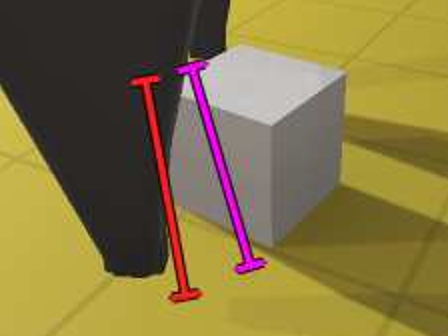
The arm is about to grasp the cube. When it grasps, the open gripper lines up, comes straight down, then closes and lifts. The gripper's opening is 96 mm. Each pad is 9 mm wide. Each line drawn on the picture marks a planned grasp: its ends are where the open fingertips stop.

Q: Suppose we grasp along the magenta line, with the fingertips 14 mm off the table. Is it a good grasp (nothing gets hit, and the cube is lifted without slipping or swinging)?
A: No.
